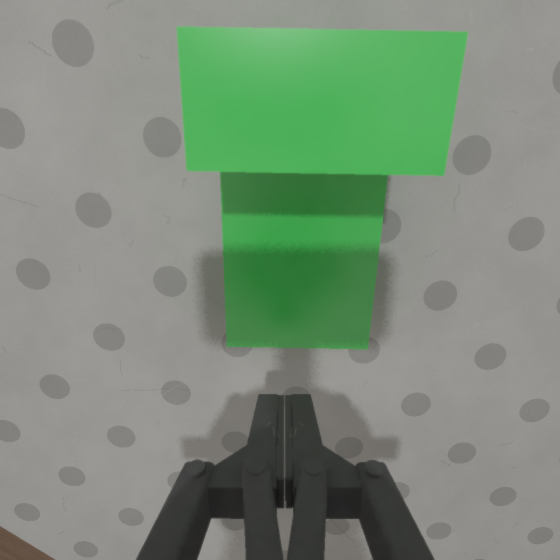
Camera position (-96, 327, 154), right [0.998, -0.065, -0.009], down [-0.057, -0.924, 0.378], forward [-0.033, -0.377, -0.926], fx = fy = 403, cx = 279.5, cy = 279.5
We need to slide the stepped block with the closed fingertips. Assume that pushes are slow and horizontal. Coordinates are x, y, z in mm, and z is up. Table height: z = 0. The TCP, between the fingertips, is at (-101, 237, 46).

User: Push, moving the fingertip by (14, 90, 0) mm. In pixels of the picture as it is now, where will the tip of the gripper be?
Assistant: (318, 112)

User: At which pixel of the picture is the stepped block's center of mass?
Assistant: (305, 173)

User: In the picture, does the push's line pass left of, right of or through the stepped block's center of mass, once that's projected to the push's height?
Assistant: Through it

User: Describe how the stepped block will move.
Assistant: It slides along with almost no turn.

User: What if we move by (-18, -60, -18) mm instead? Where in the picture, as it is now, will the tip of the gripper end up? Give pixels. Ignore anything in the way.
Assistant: (252, 493)

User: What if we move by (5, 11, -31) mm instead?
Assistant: (294, 332)

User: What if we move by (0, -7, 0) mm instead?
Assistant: (285, 423)
